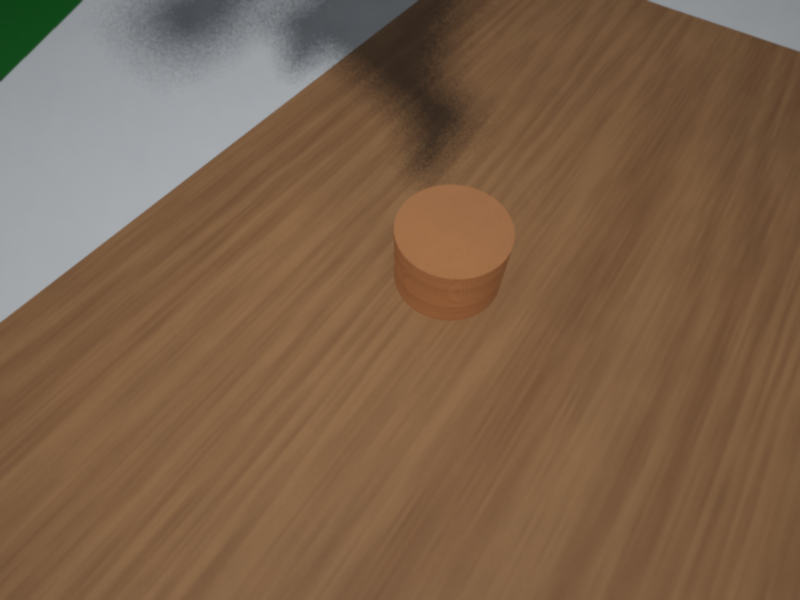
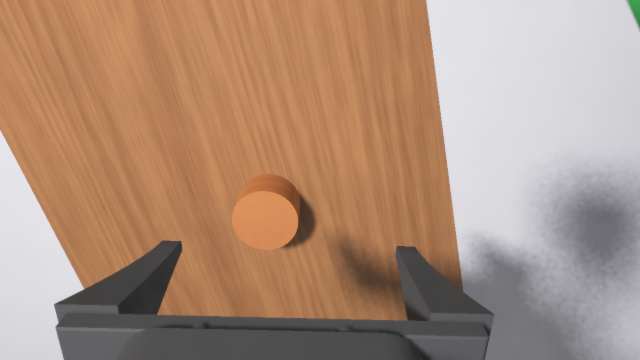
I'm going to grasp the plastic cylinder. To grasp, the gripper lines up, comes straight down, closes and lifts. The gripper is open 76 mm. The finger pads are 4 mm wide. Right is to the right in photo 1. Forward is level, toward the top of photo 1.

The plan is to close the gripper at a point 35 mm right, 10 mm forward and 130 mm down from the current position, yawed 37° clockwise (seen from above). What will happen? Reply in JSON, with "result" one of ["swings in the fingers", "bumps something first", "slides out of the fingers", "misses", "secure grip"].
{"result": "slides out of the fingers"}
